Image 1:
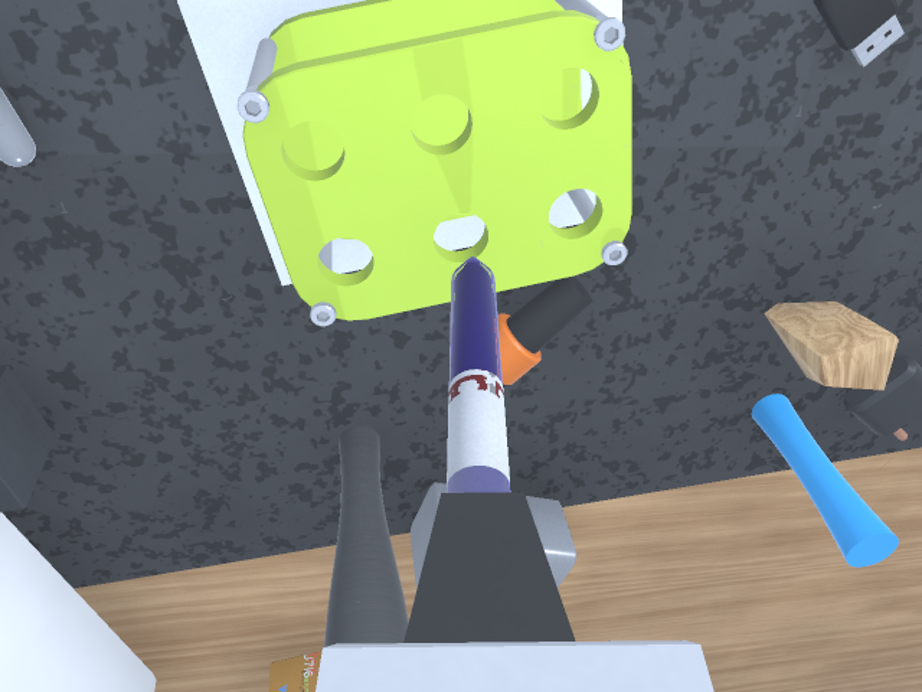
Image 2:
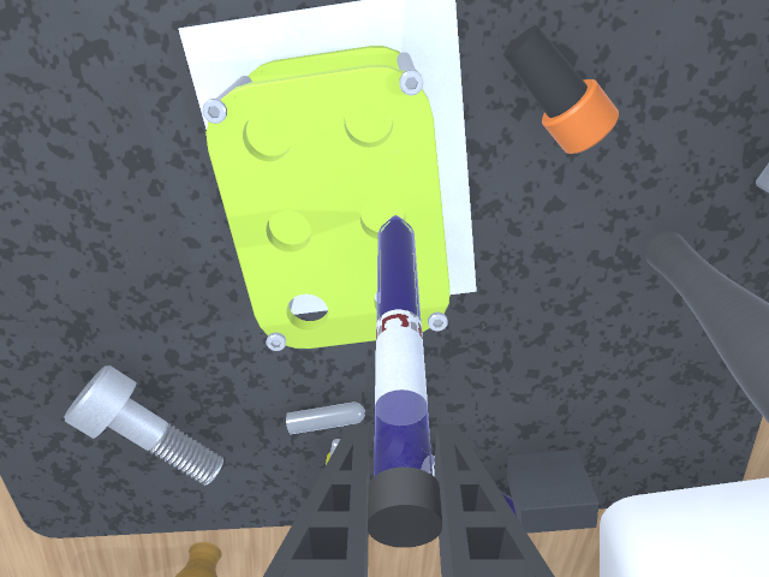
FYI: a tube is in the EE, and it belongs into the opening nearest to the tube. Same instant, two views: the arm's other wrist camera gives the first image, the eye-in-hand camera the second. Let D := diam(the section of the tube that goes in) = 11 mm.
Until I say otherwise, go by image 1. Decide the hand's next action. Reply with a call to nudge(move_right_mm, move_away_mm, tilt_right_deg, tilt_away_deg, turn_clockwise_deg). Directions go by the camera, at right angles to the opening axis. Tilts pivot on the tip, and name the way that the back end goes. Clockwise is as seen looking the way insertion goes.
nudge(-1.1, -4.3, 8, 3, 0)
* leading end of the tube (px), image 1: (472, 261)
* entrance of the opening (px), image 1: (461, 238)
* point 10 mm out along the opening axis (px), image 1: (466, 257)
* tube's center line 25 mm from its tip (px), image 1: (474, 315)
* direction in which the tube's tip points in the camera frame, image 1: [0.00, -0.60, 0.80]
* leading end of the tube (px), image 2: (395, 219)
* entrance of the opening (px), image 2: (382, 219)
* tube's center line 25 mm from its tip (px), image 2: (397, 264)
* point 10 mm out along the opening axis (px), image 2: (383, 231)
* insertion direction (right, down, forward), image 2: [-0.02, -0.48, 0.88]
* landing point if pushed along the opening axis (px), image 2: (395, 212)
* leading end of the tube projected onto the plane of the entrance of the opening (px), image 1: (469, 250)
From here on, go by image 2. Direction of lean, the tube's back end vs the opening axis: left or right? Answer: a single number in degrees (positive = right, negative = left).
-1
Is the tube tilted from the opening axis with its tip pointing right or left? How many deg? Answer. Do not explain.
1° right
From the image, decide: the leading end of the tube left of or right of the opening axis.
right
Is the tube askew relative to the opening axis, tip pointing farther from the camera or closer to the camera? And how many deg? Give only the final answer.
8° closer
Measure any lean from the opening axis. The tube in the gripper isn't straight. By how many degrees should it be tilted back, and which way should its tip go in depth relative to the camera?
8°, tip away from the camera
